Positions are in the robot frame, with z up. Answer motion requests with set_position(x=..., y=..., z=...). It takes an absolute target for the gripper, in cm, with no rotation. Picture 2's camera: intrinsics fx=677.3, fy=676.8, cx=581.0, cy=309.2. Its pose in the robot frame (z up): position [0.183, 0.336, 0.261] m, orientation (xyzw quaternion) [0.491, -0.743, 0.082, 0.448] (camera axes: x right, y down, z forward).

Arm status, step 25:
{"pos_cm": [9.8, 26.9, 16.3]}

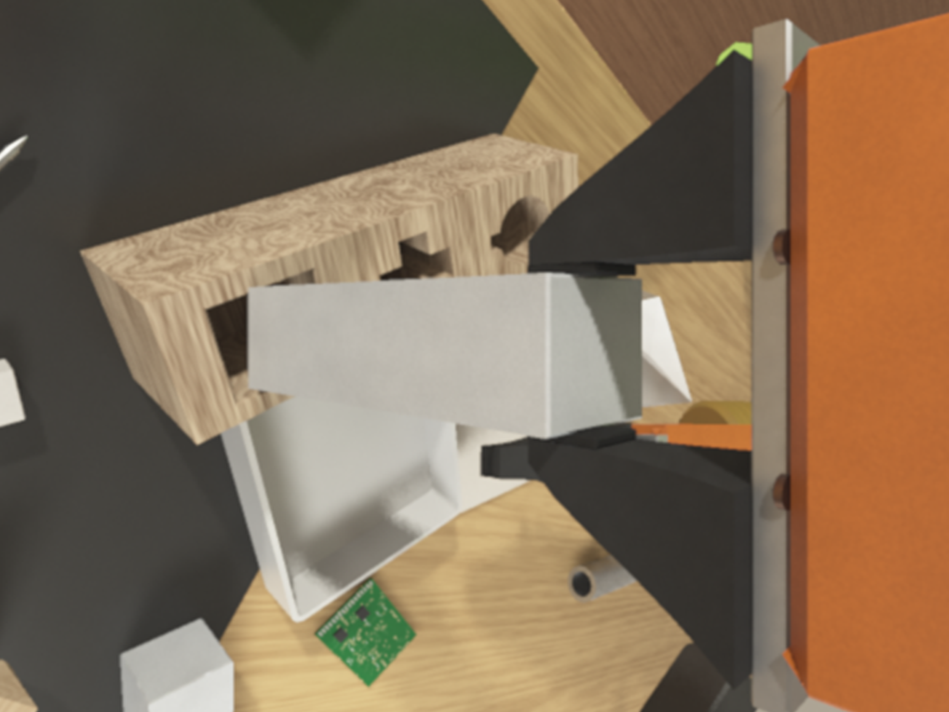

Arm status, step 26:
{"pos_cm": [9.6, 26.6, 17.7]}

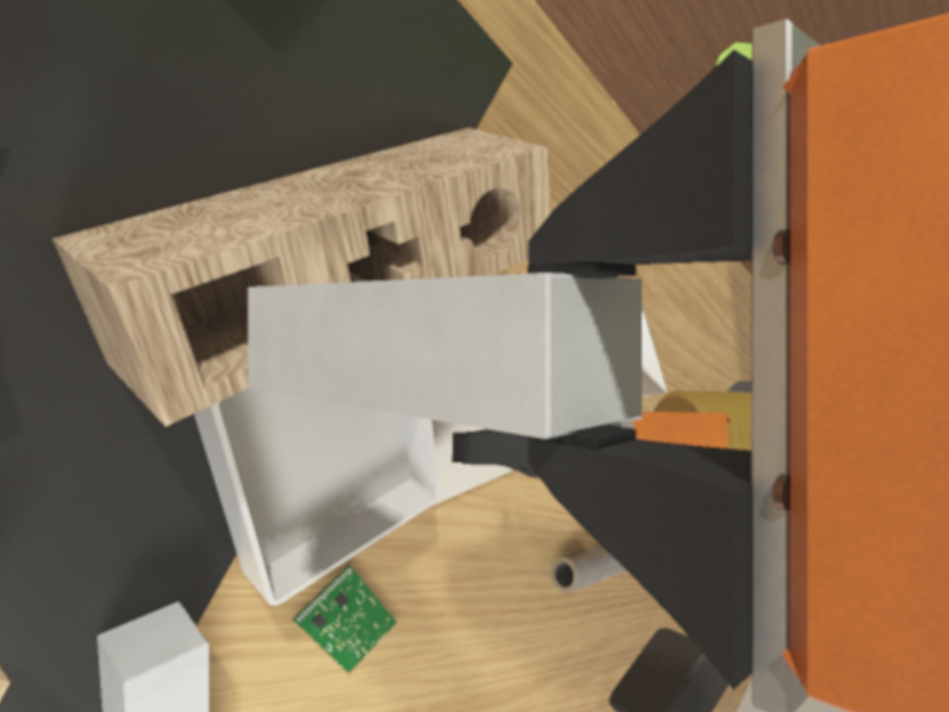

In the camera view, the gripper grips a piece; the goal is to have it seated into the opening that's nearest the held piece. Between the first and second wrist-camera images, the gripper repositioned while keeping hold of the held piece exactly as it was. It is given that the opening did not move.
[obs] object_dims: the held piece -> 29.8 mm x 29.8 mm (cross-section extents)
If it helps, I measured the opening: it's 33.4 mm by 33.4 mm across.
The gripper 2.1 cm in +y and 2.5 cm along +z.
set_position(x=9.6, y=28.7, z=20.2)
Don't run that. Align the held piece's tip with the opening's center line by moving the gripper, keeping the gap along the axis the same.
set_position(x=9.8, y=27.3, z=17.7)
